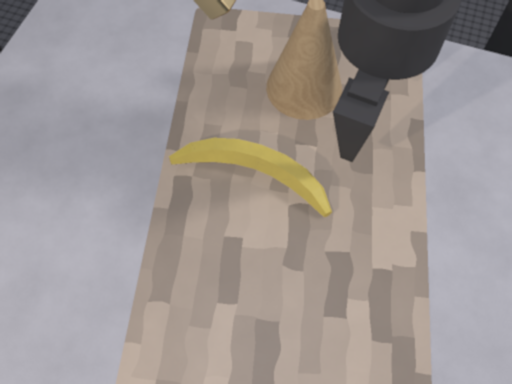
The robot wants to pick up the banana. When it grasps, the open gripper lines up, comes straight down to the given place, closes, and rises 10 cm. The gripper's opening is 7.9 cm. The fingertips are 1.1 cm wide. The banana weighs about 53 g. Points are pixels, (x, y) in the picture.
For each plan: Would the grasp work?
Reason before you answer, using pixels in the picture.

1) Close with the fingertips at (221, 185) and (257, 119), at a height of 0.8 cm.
Way in: clear.
The fingers overlap it by 1.5 cm from their tips.
Width at the pads: 2.8 cm
Once gripped, the pads press on it about 10° from head-on.
Weight: about 53 g
Center of mass: (256, 163), 2.0 cm horizontally from the middle of where it's gripped
The pads can hold that.
Answer: Yes.
